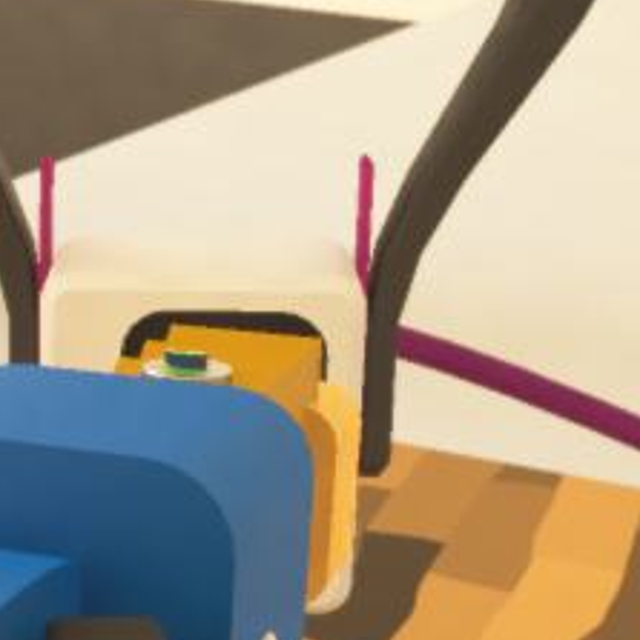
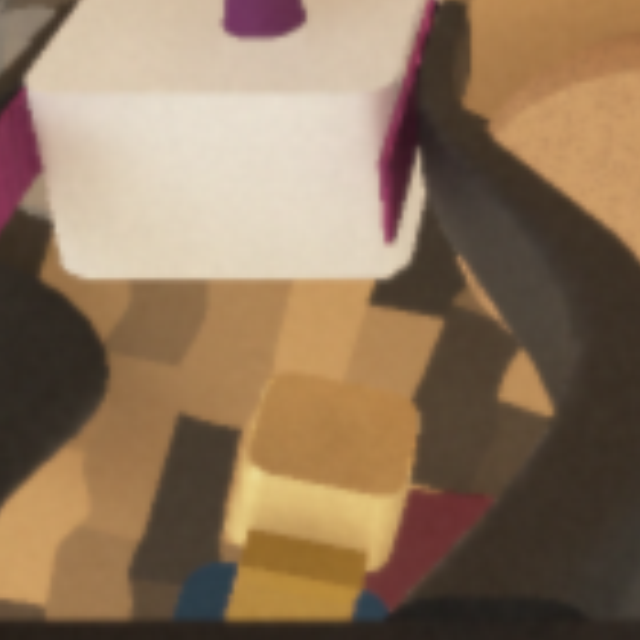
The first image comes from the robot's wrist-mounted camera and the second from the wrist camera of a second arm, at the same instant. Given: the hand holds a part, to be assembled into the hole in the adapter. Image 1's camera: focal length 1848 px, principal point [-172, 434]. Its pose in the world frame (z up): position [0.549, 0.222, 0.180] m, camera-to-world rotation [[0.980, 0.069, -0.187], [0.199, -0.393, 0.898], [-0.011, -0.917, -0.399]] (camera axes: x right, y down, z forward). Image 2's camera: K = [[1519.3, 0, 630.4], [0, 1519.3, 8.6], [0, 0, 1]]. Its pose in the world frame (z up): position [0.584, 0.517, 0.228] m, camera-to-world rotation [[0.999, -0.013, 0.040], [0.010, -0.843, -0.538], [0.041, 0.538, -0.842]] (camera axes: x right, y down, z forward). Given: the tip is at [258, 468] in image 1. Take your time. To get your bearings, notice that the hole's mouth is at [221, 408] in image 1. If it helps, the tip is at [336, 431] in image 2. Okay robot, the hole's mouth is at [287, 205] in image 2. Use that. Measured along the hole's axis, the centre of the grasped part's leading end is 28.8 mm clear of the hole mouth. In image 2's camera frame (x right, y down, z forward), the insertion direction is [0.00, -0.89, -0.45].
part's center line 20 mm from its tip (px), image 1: [196, 528]
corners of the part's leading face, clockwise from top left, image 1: [171, 368], [360, 388], [346, 571], [163, 543]
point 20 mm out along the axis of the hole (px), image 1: [222, 465]
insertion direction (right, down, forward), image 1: [0.19, -0.30, 0.93]
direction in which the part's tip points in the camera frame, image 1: [0.46, -0.24, 0.86]
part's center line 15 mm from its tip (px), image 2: [310, 529]
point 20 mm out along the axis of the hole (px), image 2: [305, 354]
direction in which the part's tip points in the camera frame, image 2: [0.28, -0.88, -0.39]
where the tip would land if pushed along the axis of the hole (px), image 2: [312, 219]
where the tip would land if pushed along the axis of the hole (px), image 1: [251, 385]
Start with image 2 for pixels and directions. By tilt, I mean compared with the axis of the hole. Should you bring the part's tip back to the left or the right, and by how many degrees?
The left, 16°
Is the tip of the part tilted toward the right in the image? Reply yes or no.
yes
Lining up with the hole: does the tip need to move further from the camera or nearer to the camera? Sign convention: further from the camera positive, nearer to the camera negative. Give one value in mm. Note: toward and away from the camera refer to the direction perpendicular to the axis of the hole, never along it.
3
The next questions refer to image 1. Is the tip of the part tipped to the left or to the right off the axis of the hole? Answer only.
right
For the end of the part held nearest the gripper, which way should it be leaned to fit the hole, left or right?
right
